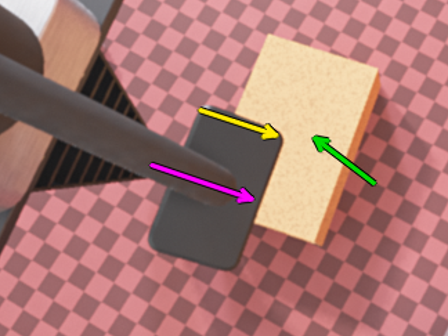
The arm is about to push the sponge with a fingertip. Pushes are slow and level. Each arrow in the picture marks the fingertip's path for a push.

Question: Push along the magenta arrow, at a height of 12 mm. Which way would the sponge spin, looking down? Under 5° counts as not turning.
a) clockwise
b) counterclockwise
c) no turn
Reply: b
